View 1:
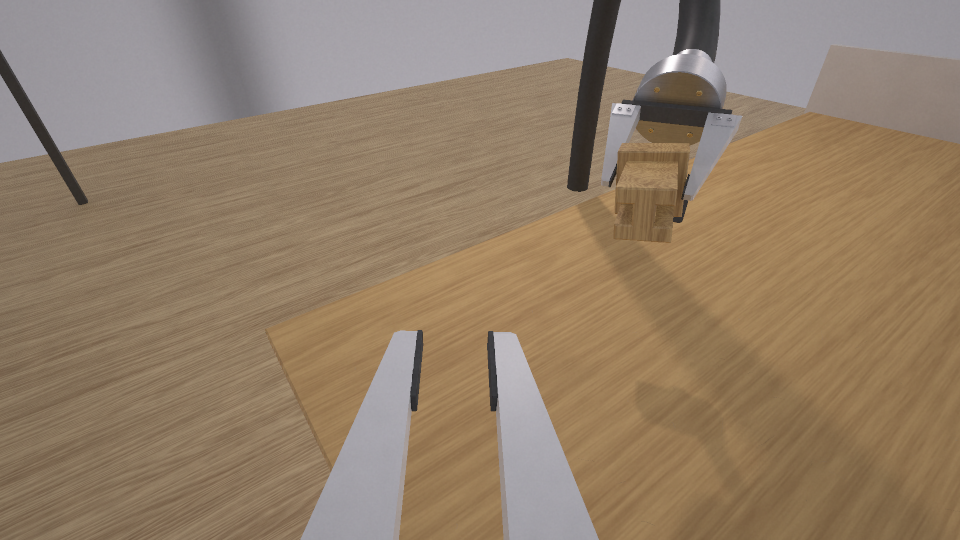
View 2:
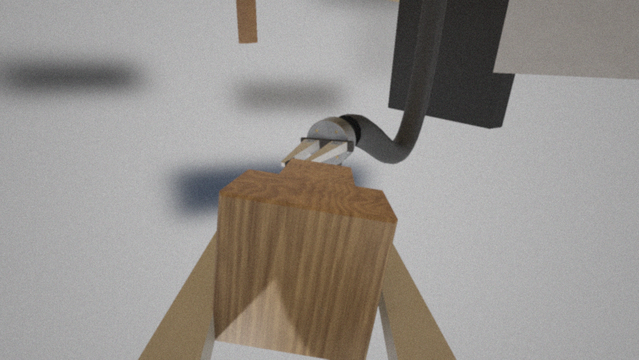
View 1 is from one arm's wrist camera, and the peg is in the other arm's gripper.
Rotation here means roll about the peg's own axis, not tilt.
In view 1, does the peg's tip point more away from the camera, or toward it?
Toward
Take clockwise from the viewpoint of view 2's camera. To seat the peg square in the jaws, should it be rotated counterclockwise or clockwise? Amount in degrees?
7° counterclockwise
